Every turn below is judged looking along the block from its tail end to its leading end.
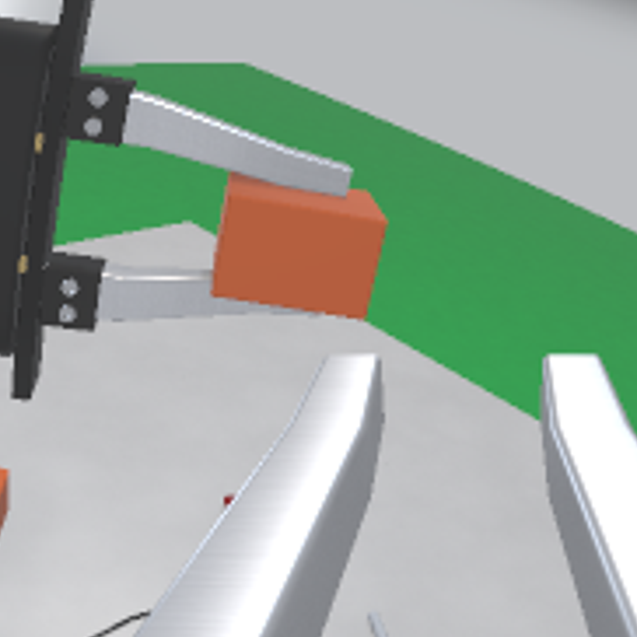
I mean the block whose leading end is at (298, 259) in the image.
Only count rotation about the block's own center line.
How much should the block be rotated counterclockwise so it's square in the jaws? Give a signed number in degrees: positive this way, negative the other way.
0
